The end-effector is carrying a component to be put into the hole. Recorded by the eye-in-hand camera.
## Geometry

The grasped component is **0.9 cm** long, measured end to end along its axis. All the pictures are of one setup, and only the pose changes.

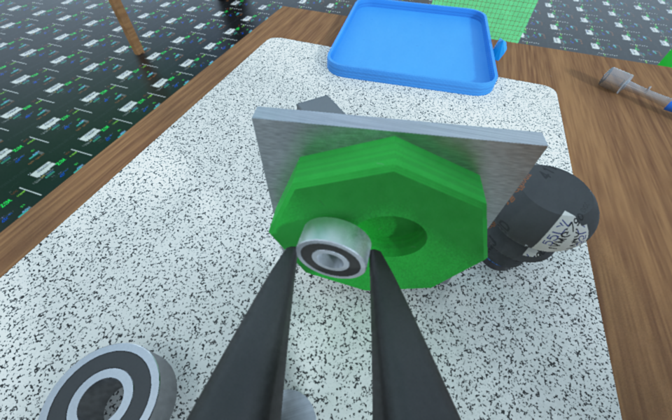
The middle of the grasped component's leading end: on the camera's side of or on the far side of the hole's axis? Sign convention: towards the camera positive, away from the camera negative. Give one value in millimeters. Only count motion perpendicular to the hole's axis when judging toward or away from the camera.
-0.7
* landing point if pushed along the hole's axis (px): (337, 234)

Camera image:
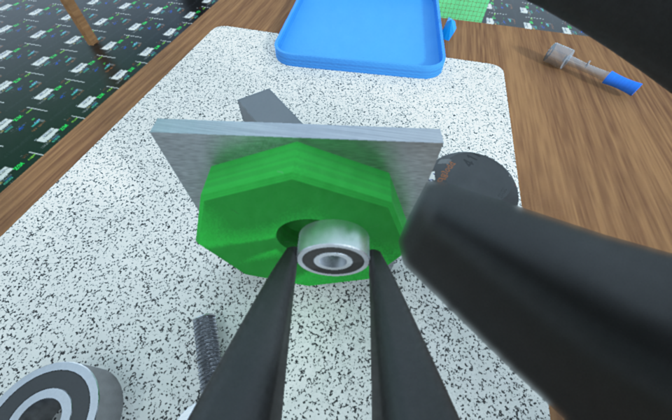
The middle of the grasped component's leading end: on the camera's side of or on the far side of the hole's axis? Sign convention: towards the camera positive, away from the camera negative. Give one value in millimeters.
+1.5
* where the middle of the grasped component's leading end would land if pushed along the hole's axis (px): (334, 238)

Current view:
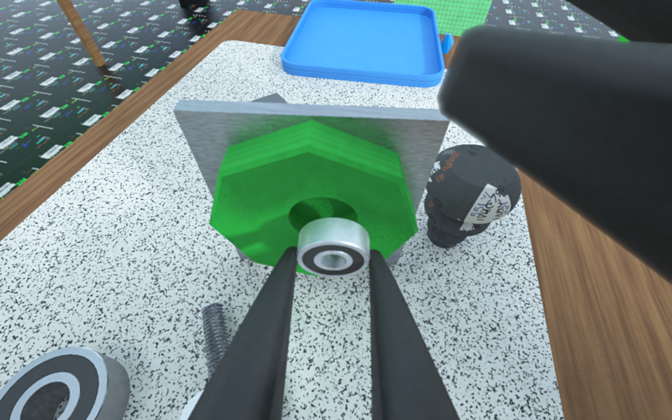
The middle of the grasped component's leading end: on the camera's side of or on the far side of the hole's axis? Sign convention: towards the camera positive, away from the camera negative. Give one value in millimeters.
-0.8
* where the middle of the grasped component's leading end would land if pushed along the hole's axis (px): (334, 221)

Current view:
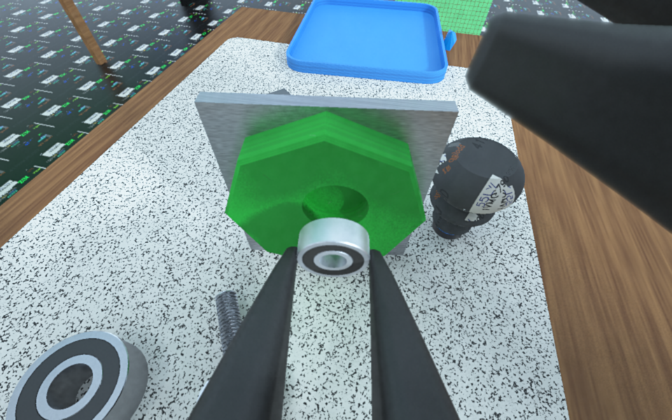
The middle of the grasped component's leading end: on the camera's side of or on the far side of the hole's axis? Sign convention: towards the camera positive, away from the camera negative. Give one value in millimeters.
0.0
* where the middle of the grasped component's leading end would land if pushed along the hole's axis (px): (335, 208)

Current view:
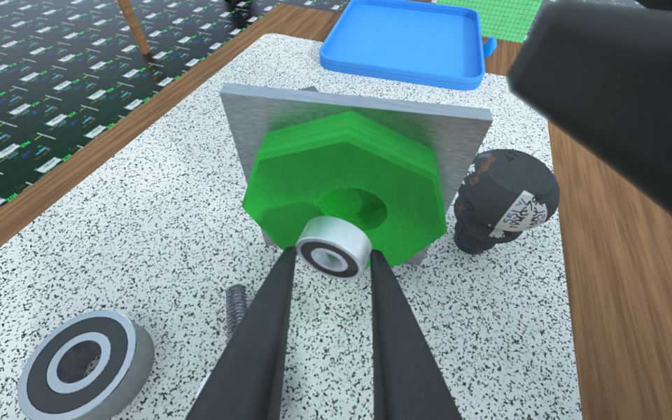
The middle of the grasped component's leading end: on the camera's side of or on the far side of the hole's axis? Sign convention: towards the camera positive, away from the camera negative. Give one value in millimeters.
-2.5
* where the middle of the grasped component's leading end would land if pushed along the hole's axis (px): (342, 214)

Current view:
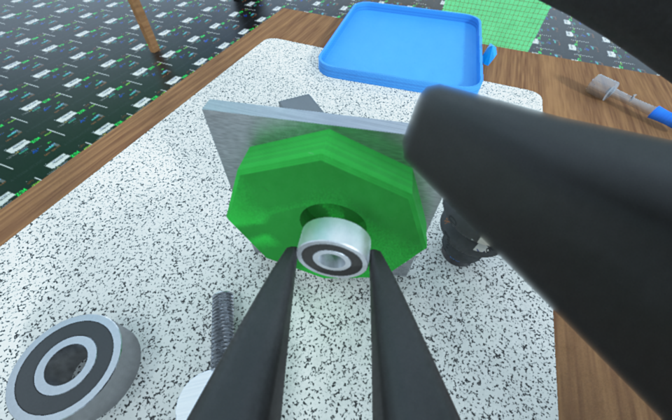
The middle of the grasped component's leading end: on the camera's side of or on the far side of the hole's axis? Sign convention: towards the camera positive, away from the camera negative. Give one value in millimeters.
+2.7
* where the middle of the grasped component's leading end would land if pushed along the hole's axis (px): (339, 222)
